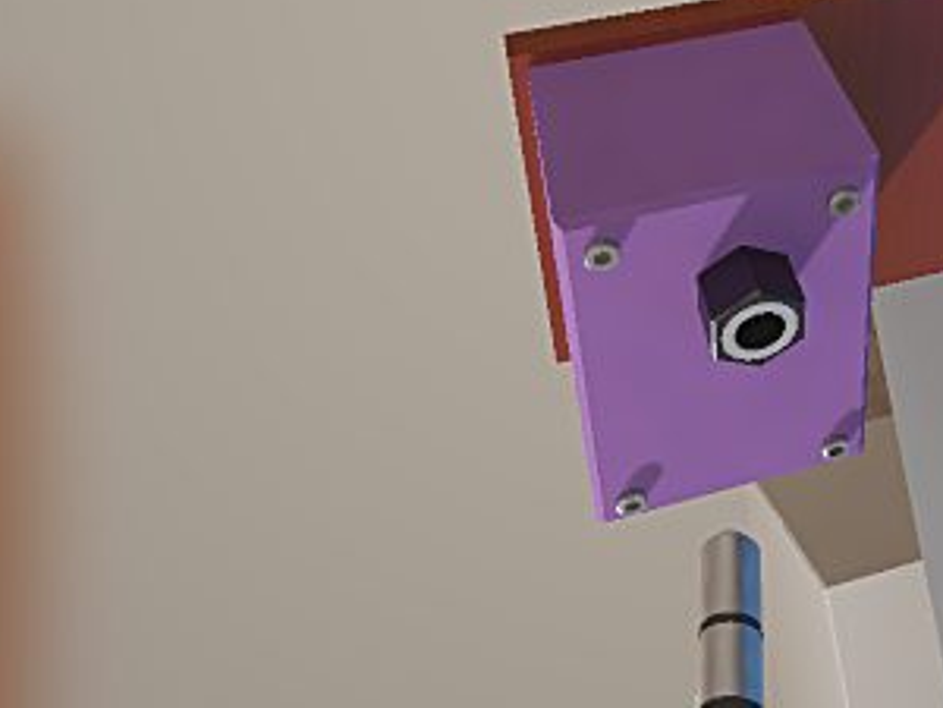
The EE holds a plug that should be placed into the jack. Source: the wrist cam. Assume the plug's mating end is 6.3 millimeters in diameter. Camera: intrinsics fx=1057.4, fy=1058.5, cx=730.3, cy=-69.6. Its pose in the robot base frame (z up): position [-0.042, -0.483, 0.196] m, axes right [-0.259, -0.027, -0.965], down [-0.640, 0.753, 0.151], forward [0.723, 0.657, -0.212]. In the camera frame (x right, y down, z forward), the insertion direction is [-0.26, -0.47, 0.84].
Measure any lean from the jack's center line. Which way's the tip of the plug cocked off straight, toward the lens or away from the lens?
Away
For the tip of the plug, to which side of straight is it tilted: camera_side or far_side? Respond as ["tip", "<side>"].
["tip", "far_side"]
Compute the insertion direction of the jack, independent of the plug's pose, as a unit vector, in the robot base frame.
[0.98, 0.21, 0.00]
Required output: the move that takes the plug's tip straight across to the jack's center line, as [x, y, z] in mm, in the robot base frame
[0.1, -0.7, -10.6]
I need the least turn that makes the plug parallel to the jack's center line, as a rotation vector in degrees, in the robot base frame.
[3, -15, -3]
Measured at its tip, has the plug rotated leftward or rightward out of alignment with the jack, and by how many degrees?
Rightward, 14°
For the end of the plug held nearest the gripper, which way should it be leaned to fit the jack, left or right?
right
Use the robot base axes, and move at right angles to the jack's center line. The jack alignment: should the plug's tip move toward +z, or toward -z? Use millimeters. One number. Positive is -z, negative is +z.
10.6
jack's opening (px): (760, 331)
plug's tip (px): (730, 543)
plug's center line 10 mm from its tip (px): (730, 641)
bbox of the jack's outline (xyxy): [734, 311, 785, 350]
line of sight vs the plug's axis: 56°
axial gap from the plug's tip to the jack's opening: 25.0 mm
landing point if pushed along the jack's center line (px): (679, 354)
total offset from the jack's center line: 10.6 mm
